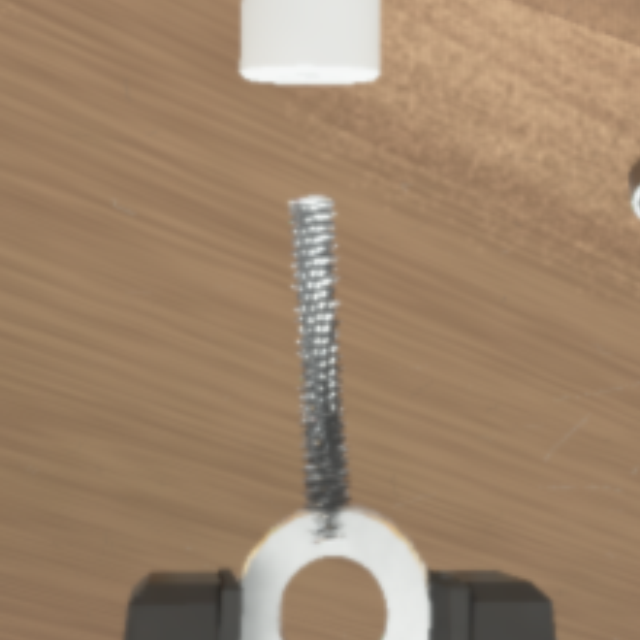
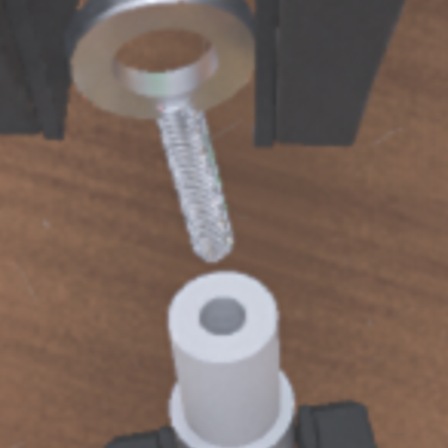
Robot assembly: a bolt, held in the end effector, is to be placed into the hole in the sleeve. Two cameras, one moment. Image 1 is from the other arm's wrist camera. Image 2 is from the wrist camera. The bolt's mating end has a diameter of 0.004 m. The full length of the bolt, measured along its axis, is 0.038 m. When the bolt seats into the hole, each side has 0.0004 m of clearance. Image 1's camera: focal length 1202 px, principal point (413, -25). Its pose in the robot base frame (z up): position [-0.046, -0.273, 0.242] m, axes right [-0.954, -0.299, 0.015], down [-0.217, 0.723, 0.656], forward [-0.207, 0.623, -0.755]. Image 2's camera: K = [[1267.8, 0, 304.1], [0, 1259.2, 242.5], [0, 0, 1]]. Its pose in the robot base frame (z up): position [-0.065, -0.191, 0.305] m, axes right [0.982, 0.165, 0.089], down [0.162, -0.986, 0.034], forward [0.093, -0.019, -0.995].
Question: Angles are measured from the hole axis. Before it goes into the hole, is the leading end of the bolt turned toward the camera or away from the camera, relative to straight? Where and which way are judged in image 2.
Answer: away
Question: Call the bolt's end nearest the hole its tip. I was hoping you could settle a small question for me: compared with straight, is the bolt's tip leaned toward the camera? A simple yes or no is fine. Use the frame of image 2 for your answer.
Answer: No
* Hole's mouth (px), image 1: (310, 77)
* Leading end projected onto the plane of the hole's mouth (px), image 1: (313, 79)
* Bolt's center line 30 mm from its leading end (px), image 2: (165, 57)
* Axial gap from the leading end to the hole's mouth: 10 mm
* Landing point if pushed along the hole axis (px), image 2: (219, 299)
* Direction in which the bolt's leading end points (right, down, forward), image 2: [0.06, 0.49, 0.87]
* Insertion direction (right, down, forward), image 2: [0.01, 0.60, 0.80]
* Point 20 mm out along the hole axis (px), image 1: (306, 329)
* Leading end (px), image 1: (311, 199)
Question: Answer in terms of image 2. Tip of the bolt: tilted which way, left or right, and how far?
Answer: 4° to the right
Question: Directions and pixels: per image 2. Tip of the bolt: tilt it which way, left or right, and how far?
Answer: 4° to the left
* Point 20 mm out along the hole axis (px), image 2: (209, 194)
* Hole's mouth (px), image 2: (222, 314)
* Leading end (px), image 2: (213, 244)
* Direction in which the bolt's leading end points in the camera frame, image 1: [-0.08, -0.96, 0.28]
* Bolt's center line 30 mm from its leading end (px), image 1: (333, 600)
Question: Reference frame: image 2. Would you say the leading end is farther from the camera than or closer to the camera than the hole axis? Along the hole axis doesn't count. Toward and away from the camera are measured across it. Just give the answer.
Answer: Farther
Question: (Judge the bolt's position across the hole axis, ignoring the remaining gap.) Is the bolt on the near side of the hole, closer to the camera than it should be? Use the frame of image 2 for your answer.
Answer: No
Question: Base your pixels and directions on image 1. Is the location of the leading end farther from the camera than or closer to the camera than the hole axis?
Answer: Farther
